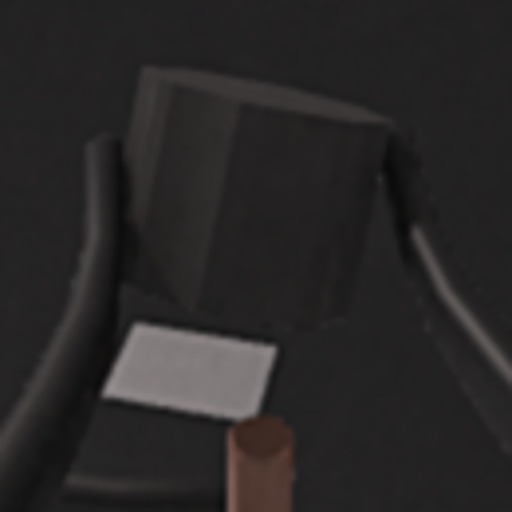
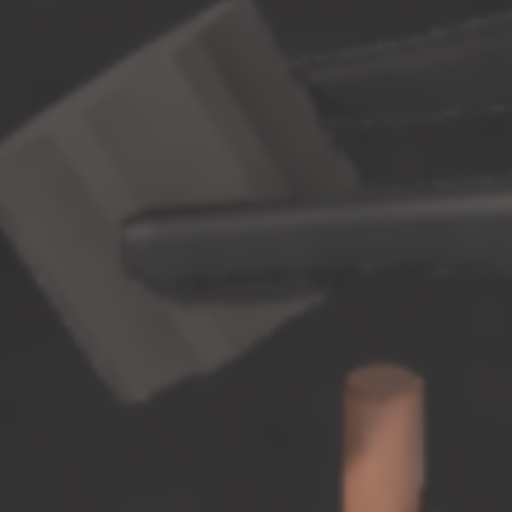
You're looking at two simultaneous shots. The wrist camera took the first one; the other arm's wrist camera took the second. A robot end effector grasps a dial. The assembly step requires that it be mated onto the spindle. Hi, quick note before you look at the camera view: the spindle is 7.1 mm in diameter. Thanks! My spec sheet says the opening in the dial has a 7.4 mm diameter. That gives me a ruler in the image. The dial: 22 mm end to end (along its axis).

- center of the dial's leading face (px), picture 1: (225, 290)
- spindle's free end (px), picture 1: (260, 436)
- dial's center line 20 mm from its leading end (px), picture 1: (262, 115)
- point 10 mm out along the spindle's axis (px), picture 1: (262, 369)
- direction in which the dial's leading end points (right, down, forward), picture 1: [-0.20, 0.98, 0.07]
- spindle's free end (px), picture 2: (382, 380)
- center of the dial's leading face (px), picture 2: (247, 309)
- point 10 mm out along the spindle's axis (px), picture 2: (383, 279)
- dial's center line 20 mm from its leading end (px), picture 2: (118, 109)
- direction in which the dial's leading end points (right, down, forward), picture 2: [0.52, 0.81, 0.26]
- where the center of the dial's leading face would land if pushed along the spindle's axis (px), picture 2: (250, 409)
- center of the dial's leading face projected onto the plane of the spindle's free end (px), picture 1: (225, 353)
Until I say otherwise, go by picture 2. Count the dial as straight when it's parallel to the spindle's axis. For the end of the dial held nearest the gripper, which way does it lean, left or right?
left
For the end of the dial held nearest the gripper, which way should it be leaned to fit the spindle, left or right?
right
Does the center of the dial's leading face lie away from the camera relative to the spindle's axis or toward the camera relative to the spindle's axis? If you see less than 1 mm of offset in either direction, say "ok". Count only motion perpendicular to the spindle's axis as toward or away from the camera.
toward
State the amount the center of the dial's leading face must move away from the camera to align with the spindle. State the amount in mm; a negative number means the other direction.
5
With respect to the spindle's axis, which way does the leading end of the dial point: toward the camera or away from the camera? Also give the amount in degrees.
toward, 10.0°
